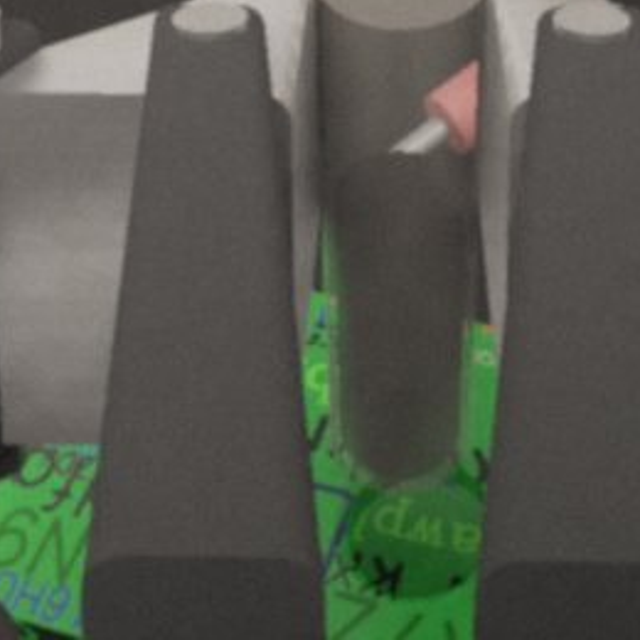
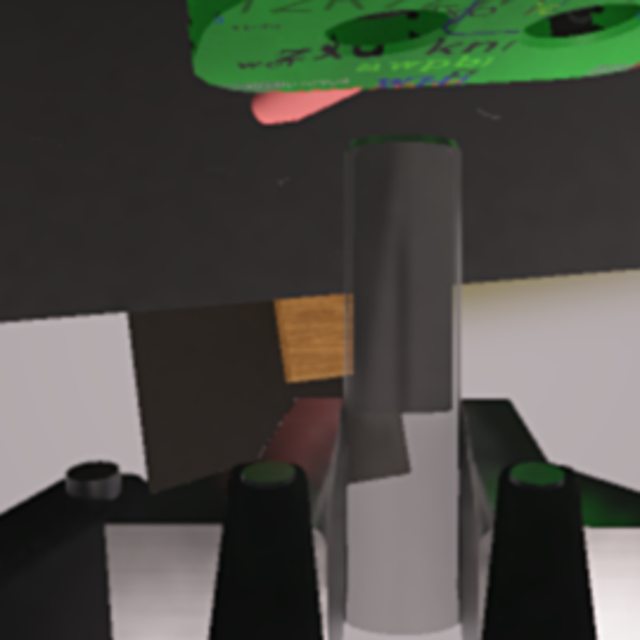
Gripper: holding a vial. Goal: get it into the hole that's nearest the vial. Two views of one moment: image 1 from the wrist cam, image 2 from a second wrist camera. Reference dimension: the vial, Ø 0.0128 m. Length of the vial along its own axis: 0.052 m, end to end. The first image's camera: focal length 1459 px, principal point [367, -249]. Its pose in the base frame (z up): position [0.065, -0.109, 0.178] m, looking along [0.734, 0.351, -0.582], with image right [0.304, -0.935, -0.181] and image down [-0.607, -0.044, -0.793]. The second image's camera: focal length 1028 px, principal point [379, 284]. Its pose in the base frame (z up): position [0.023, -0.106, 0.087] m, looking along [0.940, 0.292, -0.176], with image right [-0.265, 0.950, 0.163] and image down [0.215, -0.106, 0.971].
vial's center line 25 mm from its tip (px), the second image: [402, 369]

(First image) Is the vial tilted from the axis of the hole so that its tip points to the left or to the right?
left

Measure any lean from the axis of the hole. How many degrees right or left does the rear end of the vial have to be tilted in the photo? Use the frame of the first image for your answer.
8° left.
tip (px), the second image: [403, 143]
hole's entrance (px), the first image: [417, 519]
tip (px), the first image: [399, 436]
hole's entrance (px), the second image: [387, 34]
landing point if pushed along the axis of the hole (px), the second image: [388, 34]
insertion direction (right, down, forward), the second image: [-0.13, -0.99, 0.06]
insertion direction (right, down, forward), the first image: [0.14, 0.86, 0.49]
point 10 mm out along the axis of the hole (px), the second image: [399, 122]

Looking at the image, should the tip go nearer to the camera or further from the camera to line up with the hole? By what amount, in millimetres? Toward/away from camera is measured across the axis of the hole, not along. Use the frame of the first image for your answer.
0.0 mm
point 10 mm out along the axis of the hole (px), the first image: [404, 453]
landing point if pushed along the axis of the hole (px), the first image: [417, 519]

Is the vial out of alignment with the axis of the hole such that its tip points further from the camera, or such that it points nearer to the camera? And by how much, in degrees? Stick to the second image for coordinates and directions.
1° nearer
